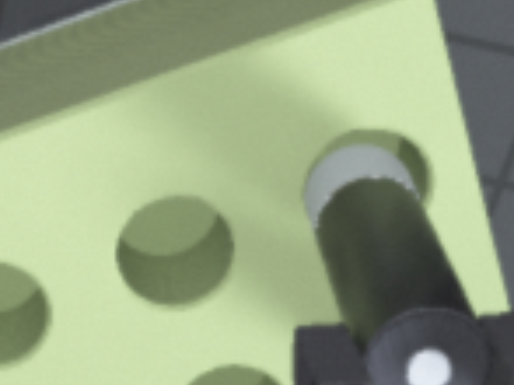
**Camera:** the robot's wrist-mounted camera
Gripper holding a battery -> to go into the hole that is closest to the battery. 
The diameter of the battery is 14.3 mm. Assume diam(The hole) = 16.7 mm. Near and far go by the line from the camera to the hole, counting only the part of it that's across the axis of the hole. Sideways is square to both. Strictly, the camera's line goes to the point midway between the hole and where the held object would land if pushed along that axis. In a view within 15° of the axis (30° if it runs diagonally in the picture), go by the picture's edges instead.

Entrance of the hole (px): (368, 188)
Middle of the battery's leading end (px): (357, 193)
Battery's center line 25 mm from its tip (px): (387, 270)
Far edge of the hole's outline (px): (394, 236)
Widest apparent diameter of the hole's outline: 125 px
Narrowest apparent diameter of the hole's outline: 109 px
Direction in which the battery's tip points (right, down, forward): [0.05, -0.50, 0.87]
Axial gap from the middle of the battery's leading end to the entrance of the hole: 1 mm
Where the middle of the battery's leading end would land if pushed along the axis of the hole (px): (355, 189)
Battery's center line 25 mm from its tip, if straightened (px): (395, 266)
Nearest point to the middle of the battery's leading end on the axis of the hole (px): (370, 192)

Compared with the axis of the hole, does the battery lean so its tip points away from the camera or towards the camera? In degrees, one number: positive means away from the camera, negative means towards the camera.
0

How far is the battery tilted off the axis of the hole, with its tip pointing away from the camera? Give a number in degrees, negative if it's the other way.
0

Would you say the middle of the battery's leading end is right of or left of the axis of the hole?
Left

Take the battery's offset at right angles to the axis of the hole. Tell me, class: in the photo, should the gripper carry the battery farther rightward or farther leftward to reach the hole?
It should carry it farther rightward.

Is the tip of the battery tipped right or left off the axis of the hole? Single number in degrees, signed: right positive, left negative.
2

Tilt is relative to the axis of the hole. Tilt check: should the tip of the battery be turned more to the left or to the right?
left
